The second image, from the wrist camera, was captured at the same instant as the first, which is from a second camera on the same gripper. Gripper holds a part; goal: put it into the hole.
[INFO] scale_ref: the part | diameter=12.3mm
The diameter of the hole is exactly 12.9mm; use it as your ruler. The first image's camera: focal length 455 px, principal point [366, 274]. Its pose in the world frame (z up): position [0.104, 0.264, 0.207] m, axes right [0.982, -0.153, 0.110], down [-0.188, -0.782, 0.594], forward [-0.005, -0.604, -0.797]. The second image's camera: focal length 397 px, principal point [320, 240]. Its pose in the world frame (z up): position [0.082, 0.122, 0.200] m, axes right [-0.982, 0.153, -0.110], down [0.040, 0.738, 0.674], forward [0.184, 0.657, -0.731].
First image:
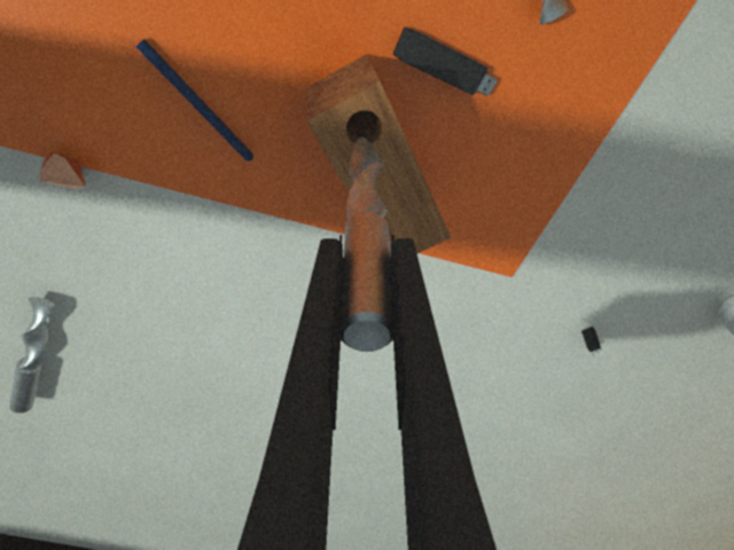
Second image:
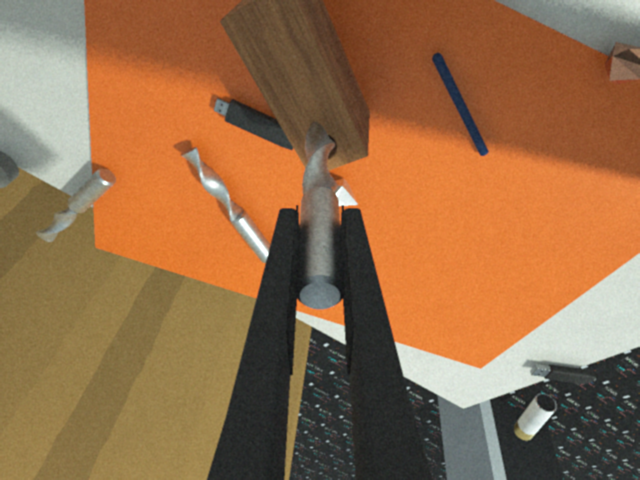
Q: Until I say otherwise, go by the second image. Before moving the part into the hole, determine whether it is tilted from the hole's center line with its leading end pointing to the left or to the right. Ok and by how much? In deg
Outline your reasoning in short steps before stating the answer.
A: Leading end at [320, 133]
50 mm back along its center line: [320, 200]
If it were straight, that would be at [303, 205]
The difference has a component of 14.9 px to the right
At about 3.05 px/mm, that's 14.9 / 3.05 = 4.9 mm
Its tail end leans asin(4.9 / 50) = 6° that way, so its leading end points to the left
Answer: left, 6 degrees
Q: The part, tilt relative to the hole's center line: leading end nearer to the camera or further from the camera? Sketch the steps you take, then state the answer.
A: Leading end at [320, 133]
50 mm back along its center line: [320, 200]
If it were straight, that would be at [303, 205]
The difference has a component of 8.7 px nearer to the camera
At about 2.41 px/mm, that's 8.7 / 2.41 = 3.6 mm
Its tail end leans asin(3.6 / 50) = 4° that way, so its leading end points further from the camera
Answer: further
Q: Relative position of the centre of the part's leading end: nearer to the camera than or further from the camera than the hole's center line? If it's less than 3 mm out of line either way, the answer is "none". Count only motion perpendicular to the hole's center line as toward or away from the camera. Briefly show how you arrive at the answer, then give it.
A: The second image: leading end at [320, 133], hole at [322, 147]
The first image: leading end at [366, 150], hole at [364, 128]
Let g be the gap along the axis, d the offset away from the second image's camera, and s the offset to the right in the second image
s ≈ -2.2 mm
In the second image it looks -5.2 mm out along the axis: 0.5 g + 0.87 d + 0.01 s = -5.2
In the first image it looks 7.6 mm out along the axis: 0.34 g - 0.83 d - 0.44 s = 7.6
Solving: g = 2.1 mm, d = -7.1 mm
Answer: nearer
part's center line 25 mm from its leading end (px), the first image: [366, 183]
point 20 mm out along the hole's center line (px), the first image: [370, 149]
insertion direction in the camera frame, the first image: [-0.11, -0.59, 0.80]
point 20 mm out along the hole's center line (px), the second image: [317, 172]
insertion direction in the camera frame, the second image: [0.11, -0.67, 0.73]
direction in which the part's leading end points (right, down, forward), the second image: [0.00, -0.64, 0.77]
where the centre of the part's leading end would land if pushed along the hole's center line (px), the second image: [320, 131]
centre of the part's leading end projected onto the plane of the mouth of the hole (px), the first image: [366, 148]
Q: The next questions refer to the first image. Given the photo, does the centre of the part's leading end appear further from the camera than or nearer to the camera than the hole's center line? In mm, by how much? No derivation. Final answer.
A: further, 7.4 mm
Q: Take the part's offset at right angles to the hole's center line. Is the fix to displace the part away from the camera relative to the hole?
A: No
